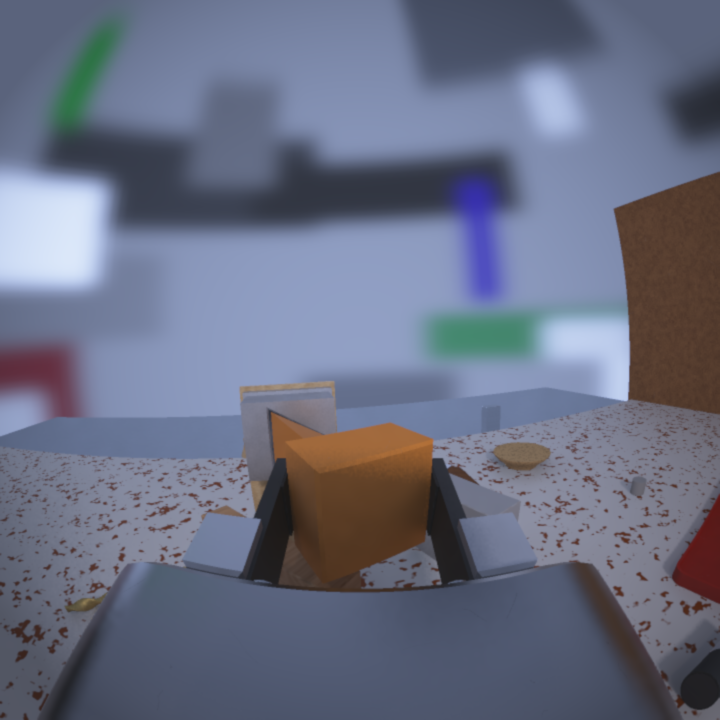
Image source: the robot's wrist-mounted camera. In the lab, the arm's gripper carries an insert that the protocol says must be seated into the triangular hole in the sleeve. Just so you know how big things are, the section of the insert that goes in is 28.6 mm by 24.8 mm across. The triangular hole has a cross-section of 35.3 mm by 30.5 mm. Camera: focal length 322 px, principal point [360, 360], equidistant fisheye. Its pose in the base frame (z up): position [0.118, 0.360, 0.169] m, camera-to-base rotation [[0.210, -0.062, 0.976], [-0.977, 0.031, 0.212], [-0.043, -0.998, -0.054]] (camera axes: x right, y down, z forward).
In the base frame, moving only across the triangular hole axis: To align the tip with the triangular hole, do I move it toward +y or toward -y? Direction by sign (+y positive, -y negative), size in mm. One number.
0
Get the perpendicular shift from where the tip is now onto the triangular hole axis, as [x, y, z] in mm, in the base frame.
[0.1, -0.1, -5.3]
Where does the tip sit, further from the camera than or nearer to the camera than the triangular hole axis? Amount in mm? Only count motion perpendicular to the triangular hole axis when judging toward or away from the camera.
5 mm nearer
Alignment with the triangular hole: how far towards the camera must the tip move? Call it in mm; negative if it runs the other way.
-5
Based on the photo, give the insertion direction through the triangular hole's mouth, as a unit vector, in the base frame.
[0.91, 0.42, 0.00]
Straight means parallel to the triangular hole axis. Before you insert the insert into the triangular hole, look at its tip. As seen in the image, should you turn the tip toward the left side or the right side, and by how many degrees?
The right side, 19 degrees
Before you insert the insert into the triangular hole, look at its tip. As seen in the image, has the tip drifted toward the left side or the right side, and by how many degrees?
The left side, 19 degrees
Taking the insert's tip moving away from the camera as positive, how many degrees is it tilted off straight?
-2°
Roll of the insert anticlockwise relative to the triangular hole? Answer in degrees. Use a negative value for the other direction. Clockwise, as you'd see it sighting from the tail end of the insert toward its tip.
-1
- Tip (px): [289, 438]
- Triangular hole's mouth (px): [290, 441]
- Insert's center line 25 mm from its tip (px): [309, 456]
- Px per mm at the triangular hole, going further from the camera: 1.8
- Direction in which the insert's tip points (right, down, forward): [-0.52, -0.08, 0.85]
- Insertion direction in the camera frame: [-0.22, -0.04, 0.97]
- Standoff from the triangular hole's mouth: 13 mm
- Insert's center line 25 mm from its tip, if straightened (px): [290, 455]
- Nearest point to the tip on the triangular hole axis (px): [290, 449]
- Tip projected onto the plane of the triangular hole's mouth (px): [289, 431]
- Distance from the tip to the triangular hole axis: 5 mm
